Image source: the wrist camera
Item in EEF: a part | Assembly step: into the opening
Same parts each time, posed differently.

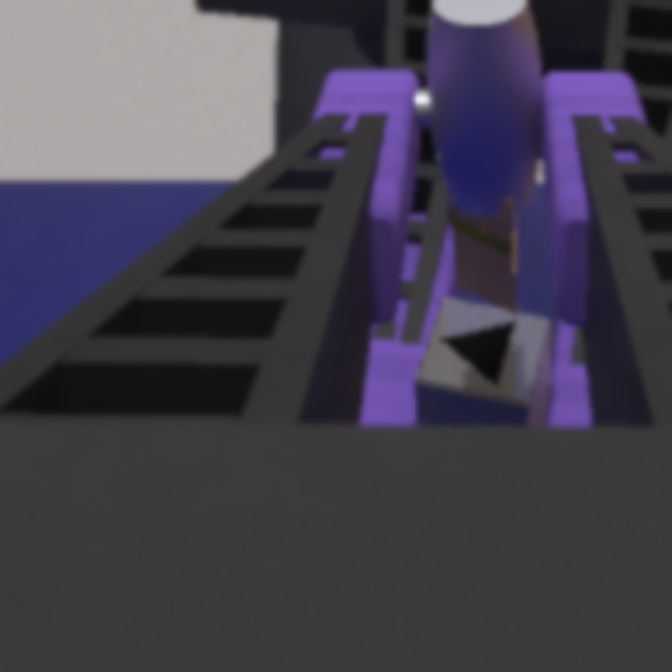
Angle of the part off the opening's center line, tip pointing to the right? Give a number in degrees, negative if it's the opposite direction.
+2

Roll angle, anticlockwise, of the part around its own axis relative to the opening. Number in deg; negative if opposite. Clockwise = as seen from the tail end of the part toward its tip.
+14

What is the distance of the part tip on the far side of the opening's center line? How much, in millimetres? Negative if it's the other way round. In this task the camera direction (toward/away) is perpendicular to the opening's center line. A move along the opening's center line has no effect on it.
0

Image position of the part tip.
(496, 287)

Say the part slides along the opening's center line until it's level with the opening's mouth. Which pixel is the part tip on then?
(497, 352)

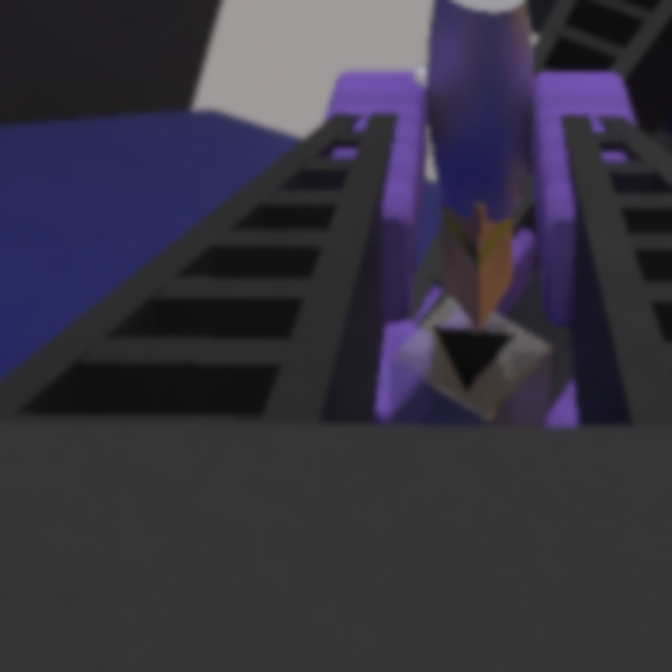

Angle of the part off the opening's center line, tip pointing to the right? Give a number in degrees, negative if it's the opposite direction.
+1

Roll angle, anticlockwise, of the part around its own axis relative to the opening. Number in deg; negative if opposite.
+9

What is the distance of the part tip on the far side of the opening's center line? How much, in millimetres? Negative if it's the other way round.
+2

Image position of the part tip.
(477, 300)

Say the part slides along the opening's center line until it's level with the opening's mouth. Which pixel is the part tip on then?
(476, 332)

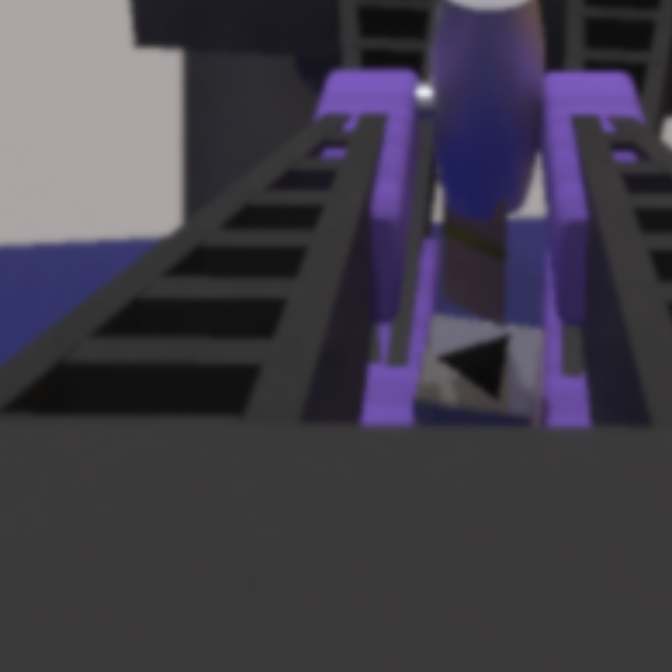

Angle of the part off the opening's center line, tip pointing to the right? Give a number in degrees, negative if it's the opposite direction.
0

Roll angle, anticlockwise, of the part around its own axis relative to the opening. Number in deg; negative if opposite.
+9

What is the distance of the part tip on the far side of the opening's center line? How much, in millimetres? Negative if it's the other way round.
0

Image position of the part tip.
(483, 300)

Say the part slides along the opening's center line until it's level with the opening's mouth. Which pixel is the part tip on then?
(482, 362)

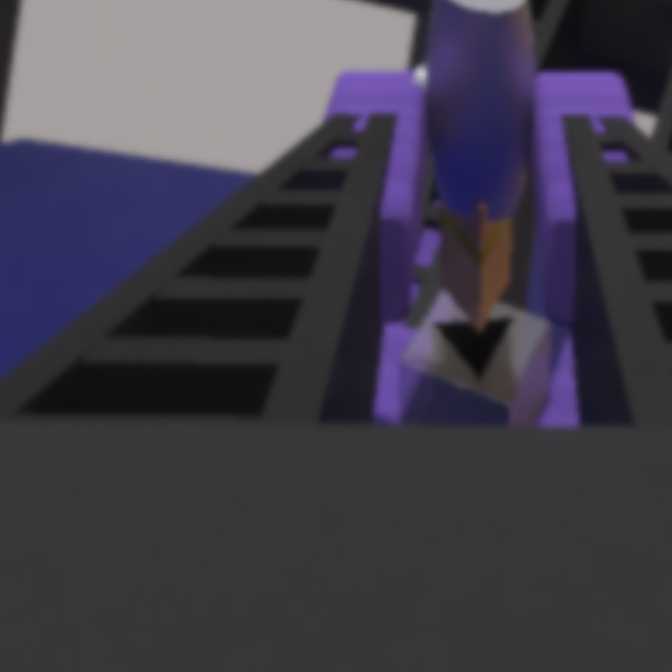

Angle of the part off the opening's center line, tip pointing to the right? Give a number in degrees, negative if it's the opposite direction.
0

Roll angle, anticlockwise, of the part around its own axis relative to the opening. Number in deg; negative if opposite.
0

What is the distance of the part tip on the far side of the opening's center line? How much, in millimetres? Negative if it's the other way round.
0

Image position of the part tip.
(476, 300)

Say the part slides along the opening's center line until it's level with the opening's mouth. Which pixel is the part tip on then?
(475, 338)

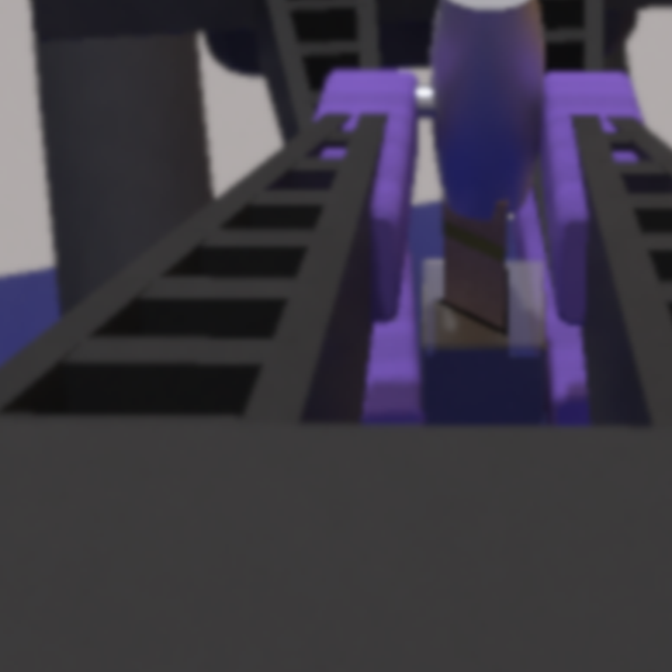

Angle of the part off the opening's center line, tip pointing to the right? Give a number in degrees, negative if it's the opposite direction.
0

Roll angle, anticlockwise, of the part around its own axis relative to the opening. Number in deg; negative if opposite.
0

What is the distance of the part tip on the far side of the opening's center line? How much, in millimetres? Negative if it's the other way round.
0

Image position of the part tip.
(483, 300)

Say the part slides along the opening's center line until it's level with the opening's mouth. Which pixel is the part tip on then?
(483, 301)

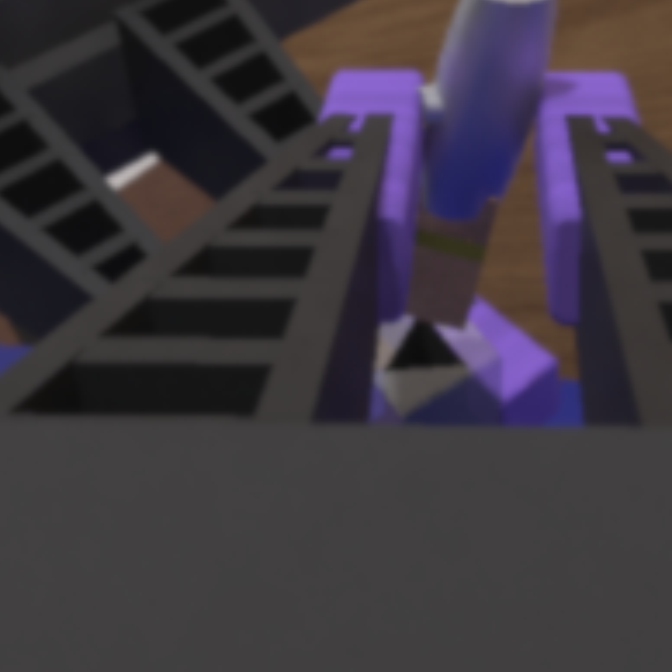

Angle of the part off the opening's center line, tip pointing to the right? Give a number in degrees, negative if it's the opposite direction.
-10

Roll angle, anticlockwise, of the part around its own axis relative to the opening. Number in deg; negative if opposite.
-16

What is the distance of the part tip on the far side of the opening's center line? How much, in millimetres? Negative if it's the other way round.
-2

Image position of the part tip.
(433, 307)

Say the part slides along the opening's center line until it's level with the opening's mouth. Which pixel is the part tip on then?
(434, 362)

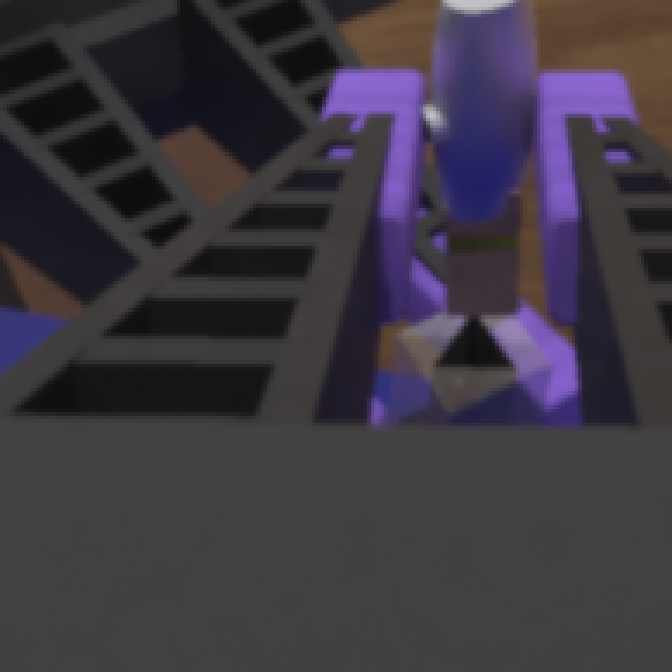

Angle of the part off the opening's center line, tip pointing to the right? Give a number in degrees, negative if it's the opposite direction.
+5

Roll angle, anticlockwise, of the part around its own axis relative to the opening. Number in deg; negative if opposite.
-1

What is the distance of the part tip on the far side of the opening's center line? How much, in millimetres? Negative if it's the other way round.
0

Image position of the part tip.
(481, 300)

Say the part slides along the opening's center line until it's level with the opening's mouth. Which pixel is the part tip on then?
(474, 347)

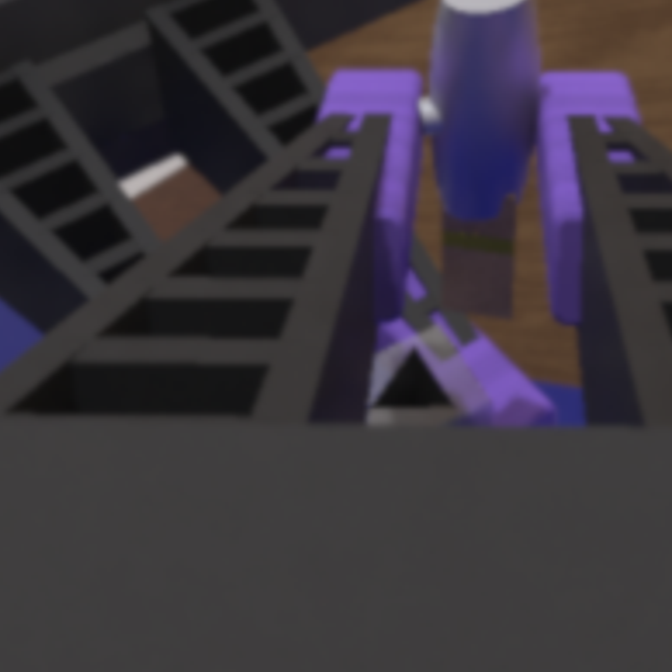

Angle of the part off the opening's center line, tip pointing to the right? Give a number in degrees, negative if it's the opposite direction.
0

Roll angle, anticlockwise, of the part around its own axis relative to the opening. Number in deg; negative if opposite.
-11

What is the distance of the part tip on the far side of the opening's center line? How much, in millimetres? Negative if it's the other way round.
+4

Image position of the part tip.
(480, 299)

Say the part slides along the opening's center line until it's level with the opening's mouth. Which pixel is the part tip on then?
(479, 352)
